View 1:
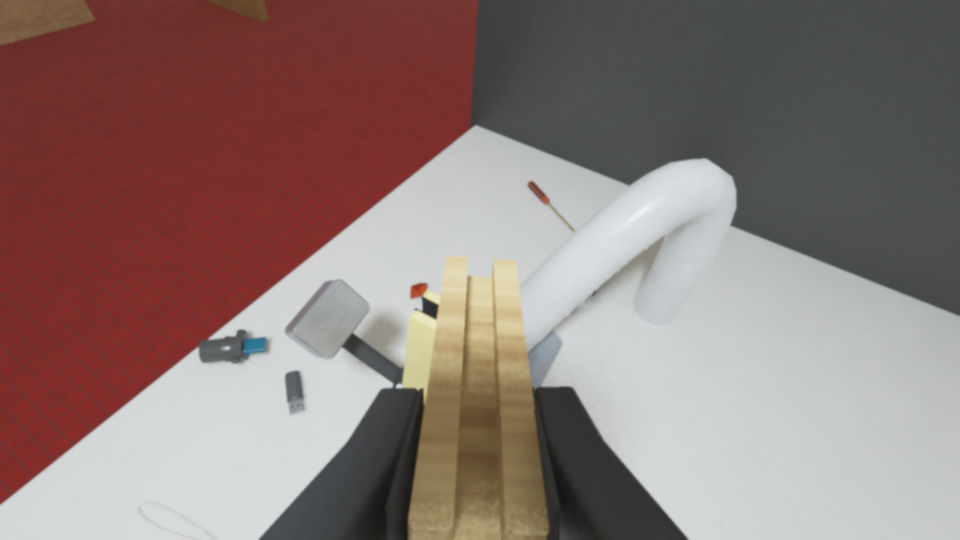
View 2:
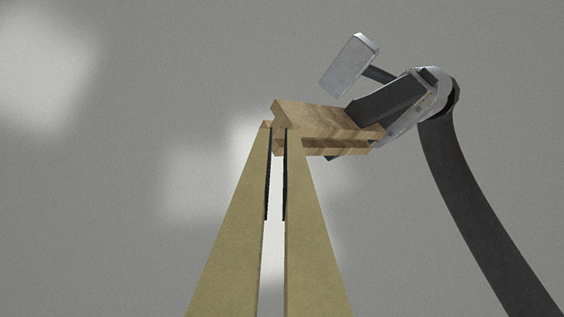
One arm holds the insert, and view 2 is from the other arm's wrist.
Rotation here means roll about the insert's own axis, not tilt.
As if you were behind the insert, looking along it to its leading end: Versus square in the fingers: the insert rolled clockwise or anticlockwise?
clockwise
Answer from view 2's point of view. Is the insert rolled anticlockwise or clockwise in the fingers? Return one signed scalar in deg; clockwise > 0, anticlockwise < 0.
-5.7
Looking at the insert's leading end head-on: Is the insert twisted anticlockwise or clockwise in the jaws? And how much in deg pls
anticlockwise, 5.7°
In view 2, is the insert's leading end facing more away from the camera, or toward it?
toward
